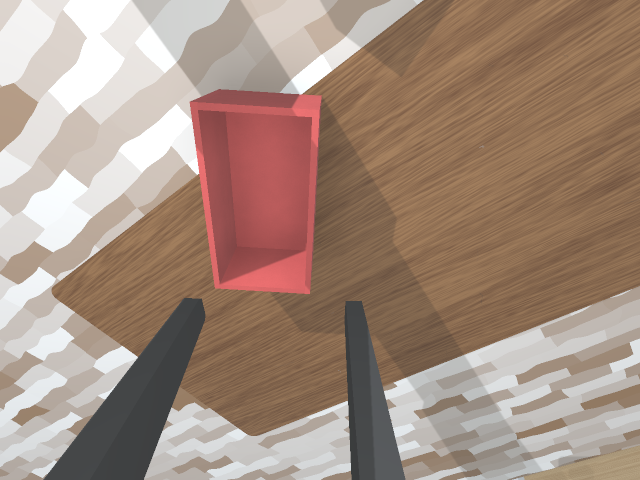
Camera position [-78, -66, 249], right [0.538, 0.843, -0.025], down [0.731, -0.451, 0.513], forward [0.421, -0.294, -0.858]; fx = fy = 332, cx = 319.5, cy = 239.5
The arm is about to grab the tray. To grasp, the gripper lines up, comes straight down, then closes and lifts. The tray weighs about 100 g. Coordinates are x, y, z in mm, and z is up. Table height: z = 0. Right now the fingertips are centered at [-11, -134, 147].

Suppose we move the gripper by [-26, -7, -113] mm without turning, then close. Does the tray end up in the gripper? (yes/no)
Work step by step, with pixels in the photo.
Open fingertips: [224, 171] and [310, 172]
Their height above the table: 35 mm
Way in: a finger hits the tray at [316, 177].
Answer: no
